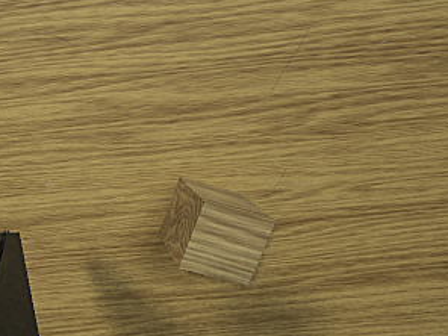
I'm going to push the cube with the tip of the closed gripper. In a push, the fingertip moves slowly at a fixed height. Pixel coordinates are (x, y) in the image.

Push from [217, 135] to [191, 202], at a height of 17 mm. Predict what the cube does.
It slides, and turns counterclockwise by about 20° (seen from above).

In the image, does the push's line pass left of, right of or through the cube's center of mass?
Left of it

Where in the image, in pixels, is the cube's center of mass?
[211, 227]

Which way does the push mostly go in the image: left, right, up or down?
down
